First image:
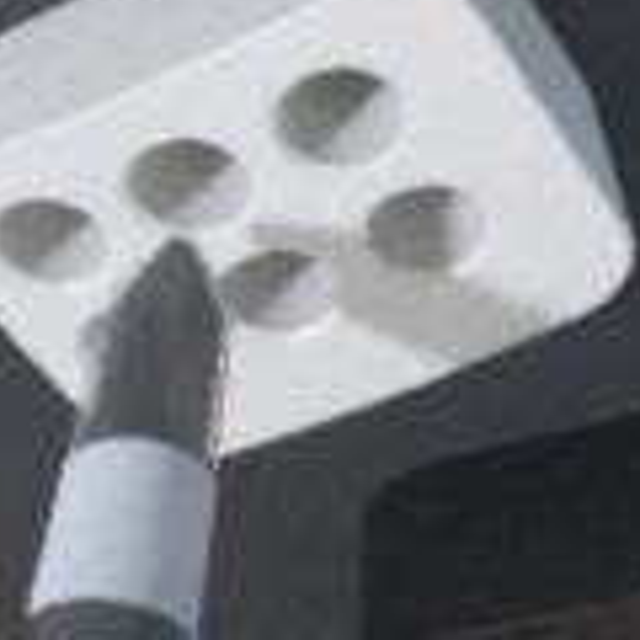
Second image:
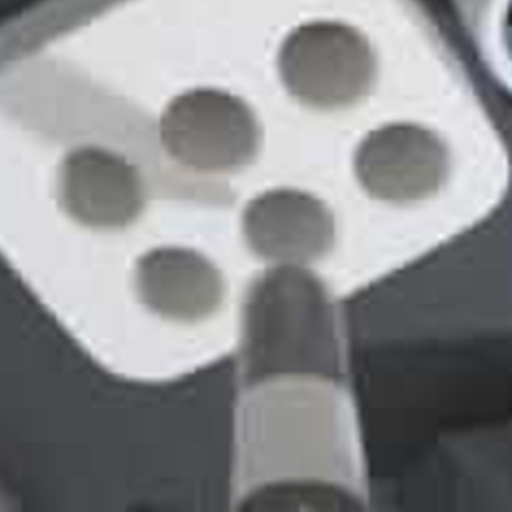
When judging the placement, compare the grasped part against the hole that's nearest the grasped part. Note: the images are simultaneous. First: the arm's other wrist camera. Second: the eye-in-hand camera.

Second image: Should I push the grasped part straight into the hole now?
Yes. It's lined up and straight, so push it straight in.
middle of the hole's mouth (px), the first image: (190, 192)
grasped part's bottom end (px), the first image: (181, 243)
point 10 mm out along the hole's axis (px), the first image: (181, 244)
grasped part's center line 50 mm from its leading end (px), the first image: (119, 589)
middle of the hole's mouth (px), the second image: (285, 230)
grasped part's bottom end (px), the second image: (287, 260)
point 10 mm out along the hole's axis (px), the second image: (286, 263)
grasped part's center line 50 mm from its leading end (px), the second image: (299, 487)
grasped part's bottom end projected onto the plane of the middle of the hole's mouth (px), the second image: (285, 229)
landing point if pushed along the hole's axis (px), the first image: (190, 193)
